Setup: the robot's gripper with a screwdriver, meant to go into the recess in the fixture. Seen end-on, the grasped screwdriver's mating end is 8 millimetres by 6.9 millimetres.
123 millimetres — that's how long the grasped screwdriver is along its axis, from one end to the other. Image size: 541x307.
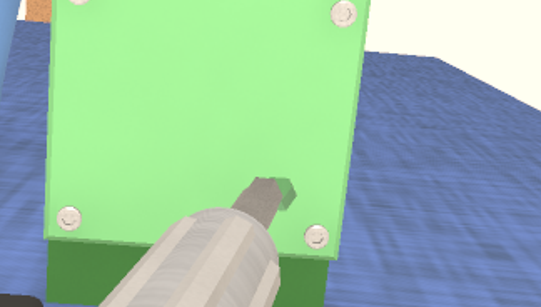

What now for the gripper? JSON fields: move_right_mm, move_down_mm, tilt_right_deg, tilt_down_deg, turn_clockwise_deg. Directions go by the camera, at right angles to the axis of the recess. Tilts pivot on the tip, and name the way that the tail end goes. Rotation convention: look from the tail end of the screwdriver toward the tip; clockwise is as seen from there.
{"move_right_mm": 3.7, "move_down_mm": 1.9, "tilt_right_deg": 12, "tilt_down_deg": 0, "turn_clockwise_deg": 0}
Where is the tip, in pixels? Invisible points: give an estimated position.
(264, 194)
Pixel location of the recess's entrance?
(277, 194)
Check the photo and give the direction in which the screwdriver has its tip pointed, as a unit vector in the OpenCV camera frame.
[0.18, -0.31, 0.93]
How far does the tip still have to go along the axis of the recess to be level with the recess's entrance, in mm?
Can't tell exactly from nearly end-on: roughly 3 to 26 mm. A look from the side would help.
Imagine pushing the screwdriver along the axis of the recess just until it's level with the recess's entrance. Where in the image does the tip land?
(260, 185)
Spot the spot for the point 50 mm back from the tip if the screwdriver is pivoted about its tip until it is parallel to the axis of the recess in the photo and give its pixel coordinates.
(290, 262)
